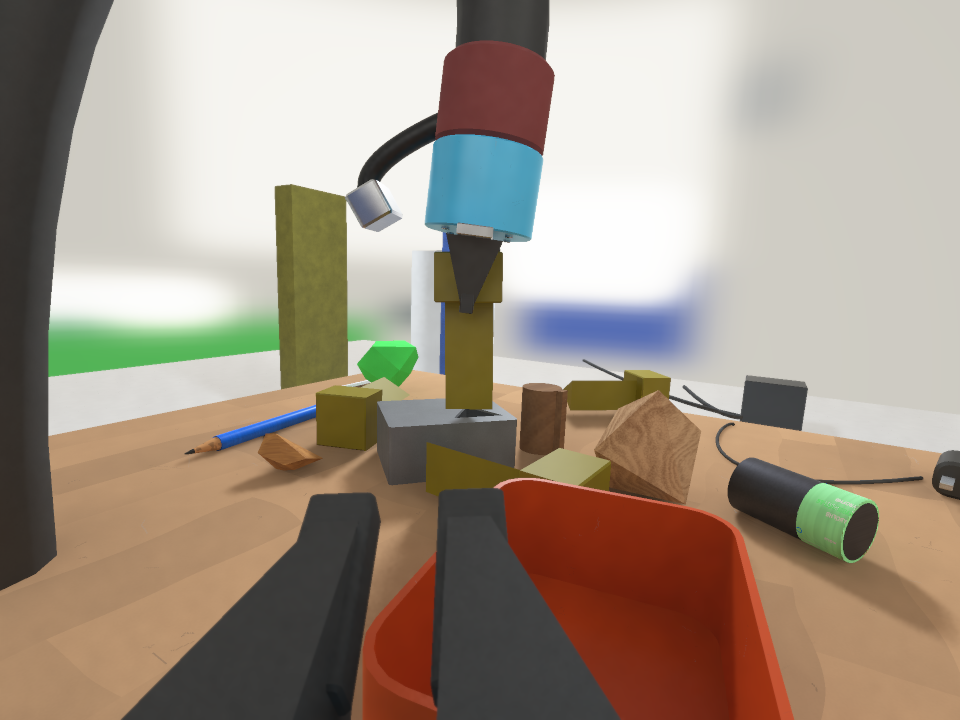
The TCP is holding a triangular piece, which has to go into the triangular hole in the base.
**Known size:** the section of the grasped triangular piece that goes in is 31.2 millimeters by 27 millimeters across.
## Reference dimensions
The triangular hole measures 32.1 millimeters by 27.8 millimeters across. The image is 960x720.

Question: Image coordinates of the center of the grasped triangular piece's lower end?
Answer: (469, 405)

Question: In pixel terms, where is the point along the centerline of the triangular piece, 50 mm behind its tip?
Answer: (469, 332)

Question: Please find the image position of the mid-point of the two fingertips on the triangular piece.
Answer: (468, 310)

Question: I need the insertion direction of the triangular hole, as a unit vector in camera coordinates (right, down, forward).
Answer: [-0.04, 0.99, 0.16]

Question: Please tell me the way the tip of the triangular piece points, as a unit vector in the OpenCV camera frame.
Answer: [-0.01, 0.99, 0.14]

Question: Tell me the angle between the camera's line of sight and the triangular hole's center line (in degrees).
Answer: 74 degrees

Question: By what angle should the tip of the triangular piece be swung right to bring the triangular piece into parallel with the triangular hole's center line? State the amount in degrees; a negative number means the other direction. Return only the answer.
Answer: -2

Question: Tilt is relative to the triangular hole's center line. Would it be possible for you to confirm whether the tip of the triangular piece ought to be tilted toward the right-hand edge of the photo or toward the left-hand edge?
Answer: It ought to be tilted toward the left-hand edge.

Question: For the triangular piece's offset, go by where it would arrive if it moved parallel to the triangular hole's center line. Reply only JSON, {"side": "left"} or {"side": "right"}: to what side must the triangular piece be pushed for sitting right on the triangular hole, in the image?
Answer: {"side": "right"}

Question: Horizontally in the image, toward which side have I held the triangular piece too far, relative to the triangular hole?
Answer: The left.

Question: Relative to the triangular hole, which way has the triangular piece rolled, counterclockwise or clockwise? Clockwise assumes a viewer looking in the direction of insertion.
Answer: clockwise

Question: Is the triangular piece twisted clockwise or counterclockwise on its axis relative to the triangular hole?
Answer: clockwise

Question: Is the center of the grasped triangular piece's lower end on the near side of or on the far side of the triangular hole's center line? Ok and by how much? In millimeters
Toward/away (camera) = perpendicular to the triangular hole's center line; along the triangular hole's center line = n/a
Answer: Can't tell exactly from this view: somewhere between 23 mm to the near side and 11 mm to the near side. A closer look or another angle would help.

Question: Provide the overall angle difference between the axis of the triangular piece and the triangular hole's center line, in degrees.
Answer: 2 degrees
